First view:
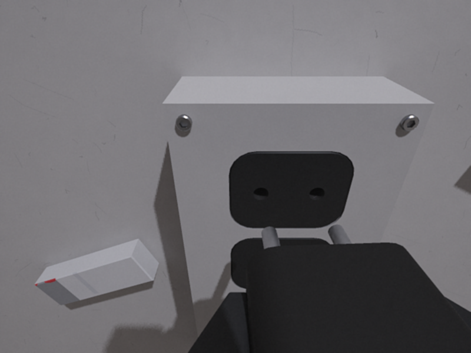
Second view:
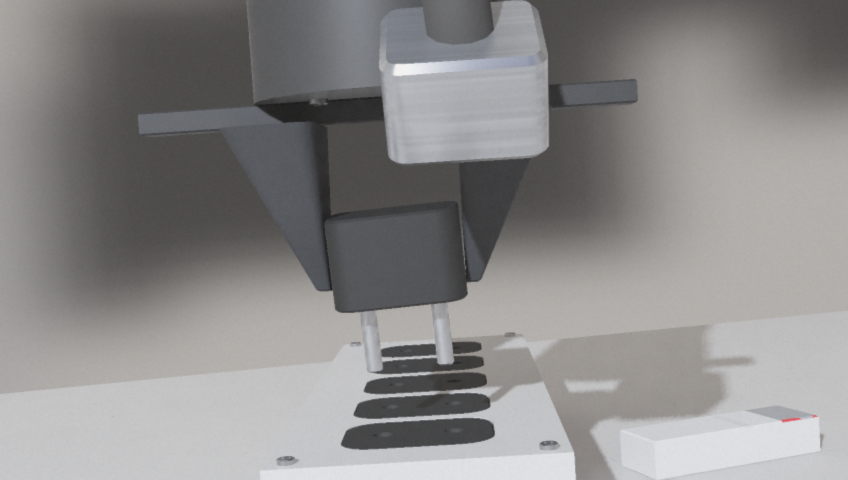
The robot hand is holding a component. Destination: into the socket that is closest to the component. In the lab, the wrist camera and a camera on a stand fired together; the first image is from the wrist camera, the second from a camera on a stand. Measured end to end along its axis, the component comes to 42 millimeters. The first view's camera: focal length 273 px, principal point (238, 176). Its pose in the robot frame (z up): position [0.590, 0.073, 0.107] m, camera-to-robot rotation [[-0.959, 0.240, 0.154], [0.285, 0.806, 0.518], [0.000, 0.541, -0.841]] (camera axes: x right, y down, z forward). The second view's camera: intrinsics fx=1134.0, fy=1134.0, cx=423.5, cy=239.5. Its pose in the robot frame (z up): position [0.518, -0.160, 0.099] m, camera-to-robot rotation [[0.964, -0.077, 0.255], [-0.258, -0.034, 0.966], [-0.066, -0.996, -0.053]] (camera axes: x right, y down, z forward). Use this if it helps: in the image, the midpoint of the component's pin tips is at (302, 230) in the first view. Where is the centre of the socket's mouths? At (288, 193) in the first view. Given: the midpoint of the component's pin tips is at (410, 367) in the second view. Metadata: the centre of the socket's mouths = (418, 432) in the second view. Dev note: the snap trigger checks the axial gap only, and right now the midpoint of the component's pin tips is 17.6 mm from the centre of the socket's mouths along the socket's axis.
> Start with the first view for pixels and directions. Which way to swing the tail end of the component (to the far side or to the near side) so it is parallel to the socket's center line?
far side

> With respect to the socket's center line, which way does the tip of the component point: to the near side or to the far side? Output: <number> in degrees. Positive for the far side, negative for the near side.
2

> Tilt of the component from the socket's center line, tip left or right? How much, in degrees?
left, 4 degrees

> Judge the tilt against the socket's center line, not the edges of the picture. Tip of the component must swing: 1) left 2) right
2

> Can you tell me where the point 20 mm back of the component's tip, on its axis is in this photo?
(324, 290)

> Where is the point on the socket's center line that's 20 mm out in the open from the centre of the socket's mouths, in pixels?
(300, 236)

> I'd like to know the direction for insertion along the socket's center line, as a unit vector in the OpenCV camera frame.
[0.00, -0.54, 0.84]

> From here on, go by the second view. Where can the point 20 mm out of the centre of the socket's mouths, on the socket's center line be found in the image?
(413, 358)

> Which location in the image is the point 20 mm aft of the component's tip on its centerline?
(401, 293)

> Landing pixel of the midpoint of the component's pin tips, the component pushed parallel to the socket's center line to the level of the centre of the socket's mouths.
(415, 432)

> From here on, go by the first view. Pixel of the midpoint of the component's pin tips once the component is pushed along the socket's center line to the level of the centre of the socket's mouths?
(291, 193)
